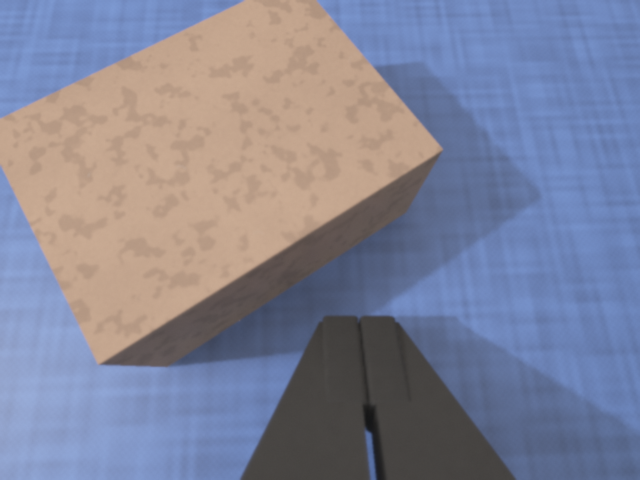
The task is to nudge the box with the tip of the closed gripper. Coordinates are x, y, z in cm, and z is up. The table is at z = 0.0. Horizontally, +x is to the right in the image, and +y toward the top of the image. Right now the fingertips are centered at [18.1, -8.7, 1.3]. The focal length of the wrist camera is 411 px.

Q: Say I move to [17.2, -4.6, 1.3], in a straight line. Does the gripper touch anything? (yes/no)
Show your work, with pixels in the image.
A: Path of the gripper's tip: [357, 330] to [318, 164]
Height above the table: 1.3 cm to 1.3 cm
After 1.5 cm, a finger hits the box at [311, 254].
Answer: yes

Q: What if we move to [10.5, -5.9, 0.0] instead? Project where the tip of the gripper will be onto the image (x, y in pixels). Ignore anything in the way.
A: [68, 228]

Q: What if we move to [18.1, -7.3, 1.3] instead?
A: [355, 268]

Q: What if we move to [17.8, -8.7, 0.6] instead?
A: [343, 333]

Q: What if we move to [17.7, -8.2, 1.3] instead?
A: [339, 308]
